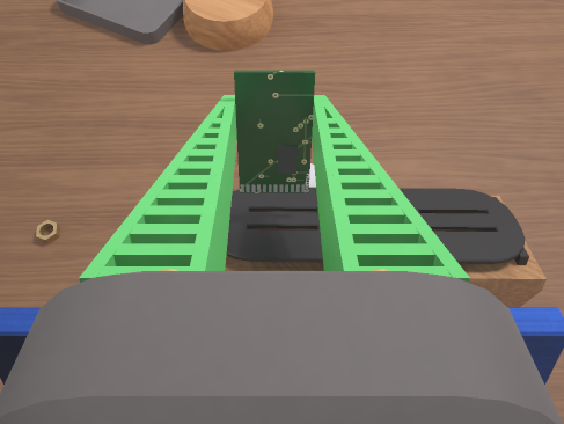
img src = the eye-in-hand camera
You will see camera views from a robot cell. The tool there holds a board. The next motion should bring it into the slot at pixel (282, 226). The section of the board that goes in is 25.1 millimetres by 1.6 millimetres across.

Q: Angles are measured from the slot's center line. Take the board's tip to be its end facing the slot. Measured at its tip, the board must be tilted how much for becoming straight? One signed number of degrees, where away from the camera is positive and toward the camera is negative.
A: -2°
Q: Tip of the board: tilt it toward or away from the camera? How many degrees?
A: Toward, 2°
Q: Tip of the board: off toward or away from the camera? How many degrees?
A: Away, 2°
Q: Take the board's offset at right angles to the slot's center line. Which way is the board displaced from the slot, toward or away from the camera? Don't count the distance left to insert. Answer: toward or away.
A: away
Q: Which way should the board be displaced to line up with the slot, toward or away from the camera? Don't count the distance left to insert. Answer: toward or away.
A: toward
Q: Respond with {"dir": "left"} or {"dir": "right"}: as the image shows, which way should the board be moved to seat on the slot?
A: {"dir": "right"}
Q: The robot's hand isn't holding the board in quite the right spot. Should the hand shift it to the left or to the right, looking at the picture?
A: It should shift it to the right.
